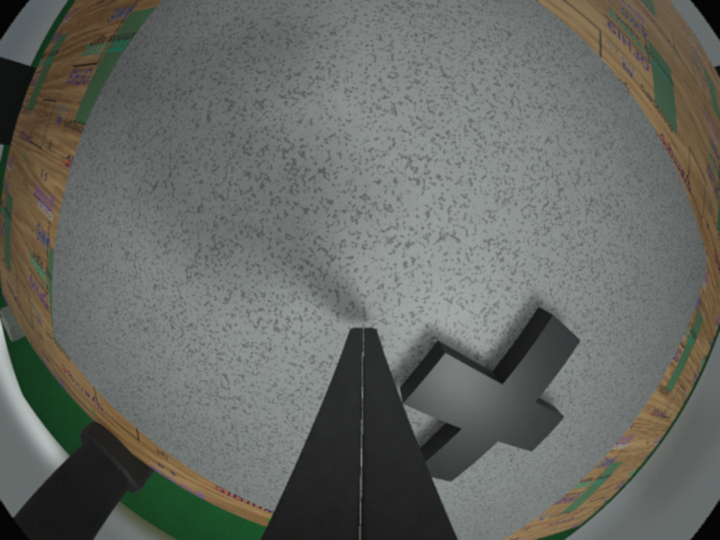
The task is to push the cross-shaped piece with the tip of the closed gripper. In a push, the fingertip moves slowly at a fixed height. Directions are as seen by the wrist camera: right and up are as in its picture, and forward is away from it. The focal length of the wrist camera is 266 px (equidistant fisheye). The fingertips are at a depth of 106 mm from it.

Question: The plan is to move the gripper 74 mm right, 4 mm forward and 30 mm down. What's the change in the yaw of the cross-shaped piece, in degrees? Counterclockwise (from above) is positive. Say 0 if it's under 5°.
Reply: -24

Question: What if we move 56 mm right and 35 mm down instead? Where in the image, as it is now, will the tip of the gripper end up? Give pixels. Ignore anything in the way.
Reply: [481, 398]

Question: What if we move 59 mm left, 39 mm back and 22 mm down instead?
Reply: [187, 411]

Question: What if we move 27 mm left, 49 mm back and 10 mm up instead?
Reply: [249, 332]
